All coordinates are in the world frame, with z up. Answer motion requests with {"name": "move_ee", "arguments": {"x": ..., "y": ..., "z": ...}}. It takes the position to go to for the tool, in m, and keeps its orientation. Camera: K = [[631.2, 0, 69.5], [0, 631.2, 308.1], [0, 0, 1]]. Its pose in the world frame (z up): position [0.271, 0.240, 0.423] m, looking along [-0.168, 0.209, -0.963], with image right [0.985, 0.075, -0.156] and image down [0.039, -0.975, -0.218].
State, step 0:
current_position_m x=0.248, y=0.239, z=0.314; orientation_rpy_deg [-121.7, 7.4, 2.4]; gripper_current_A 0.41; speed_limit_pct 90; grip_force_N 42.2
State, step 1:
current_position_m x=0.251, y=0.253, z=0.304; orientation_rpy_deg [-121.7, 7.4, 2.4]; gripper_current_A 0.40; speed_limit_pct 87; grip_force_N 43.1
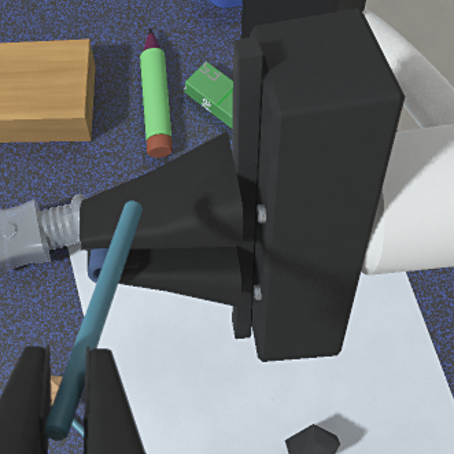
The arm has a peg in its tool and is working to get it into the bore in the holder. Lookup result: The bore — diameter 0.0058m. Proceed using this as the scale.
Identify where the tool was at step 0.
x=0.248, y=0.239, z=0.314

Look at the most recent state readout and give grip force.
43.1 N

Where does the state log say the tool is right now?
x=0.251, y=0.253, z=0.304
